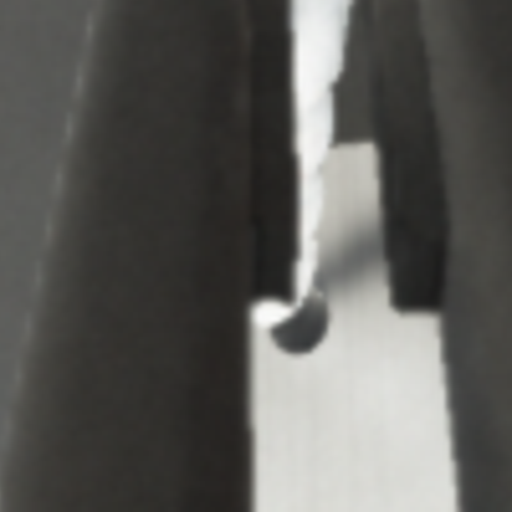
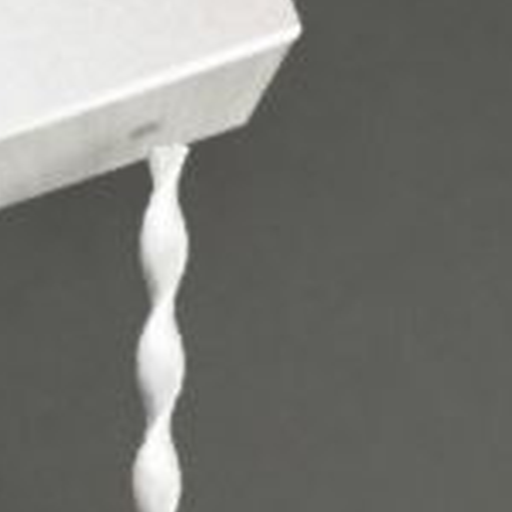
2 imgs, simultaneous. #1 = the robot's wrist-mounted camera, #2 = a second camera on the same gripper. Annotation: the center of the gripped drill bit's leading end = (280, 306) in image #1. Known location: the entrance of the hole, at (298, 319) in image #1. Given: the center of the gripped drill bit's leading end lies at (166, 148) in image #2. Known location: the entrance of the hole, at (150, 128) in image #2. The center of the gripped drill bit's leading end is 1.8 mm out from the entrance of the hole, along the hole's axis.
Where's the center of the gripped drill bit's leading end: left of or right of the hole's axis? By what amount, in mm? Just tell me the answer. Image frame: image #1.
1 mm left
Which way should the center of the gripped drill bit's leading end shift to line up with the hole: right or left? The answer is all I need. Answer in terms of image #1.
right
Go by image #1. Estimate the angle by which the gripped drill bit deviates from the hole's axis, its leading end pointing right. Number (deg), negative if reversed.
-21
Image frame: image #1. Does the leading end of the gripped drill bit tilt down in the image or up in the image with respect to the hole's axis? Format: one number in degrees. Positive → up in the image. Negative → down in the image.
-1
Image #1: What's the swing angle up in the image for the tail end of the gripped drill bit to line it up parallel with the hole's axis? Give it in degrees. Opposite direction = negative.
-1
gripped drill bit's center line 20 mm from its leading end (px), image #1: (297, 157)
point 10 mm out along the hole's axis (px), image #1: (249, 258)
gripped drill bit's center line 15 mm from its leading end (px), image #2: (160, 347)
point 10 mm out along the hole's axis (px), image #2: (195, 253)
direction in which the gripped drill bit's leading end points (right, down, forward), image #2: [0.04, -1.00, 0.04]
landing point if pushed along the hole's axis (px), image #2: (158, 126)
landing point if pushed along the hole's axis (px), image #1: (289, 316)
